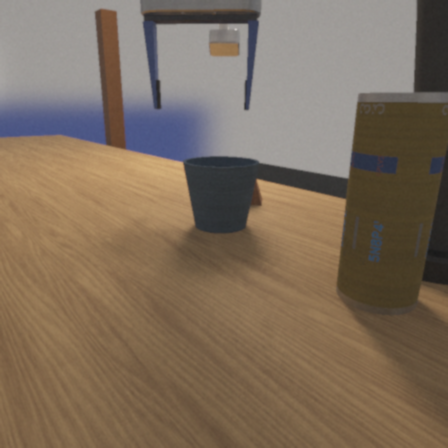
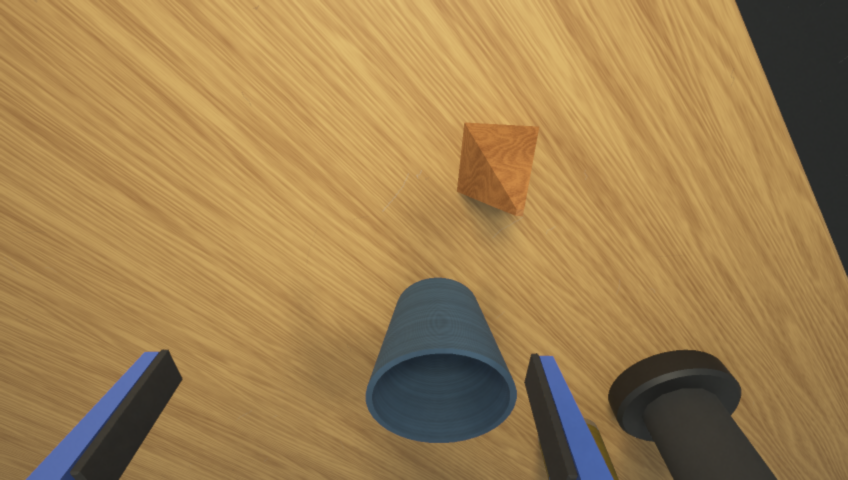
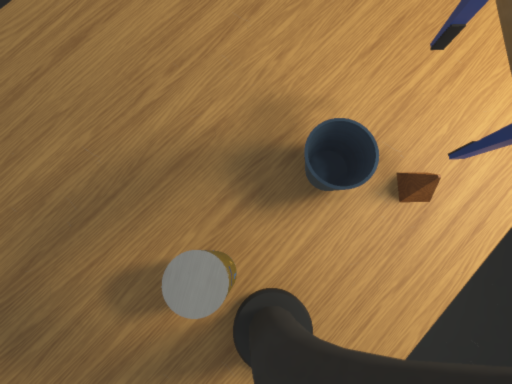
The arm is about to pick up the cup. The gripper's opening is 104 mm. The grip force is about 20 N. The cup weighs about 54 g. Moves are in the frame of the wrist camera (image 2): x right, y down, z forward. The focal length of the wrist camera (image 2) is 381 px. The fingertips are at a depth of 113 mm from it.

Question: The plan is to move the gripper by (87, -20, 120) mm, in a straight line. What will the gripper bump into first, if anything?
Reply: The cup

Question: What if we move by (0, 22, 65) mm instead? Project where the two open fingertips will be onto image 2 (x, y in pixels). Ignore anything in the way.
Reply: (267, 366) and (489, 368)

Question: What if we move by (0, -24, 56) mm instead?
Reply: (258, 269) and (493, 272)

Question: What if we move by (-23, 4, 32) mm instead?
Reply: (171, 346) and (445, 349)

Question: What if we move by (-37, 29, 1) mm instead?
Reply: (55, 459) and (404, 462)
